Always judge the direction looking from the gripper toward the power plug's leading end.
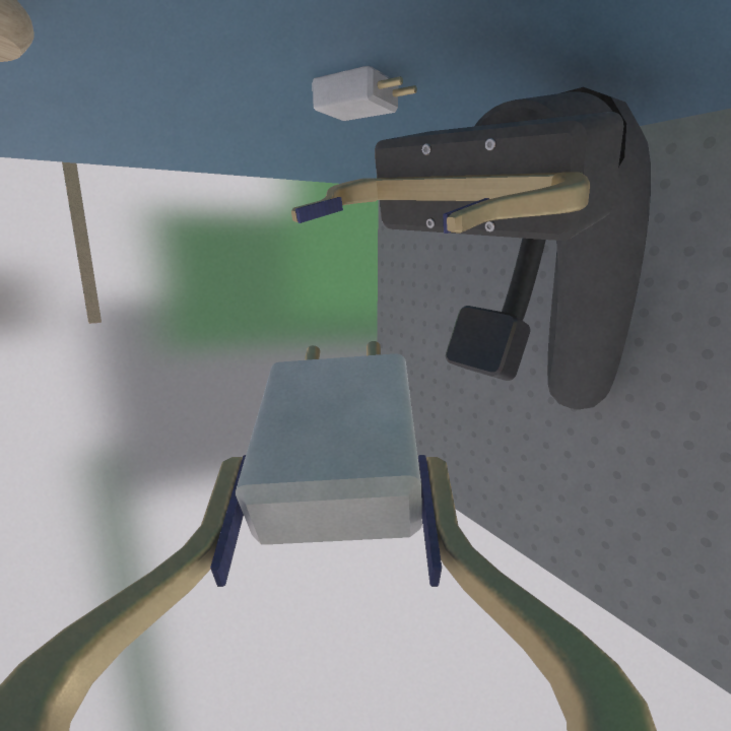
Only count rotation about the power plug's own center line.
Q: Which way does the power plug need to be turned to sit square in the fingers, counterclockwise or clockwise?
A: clockwise
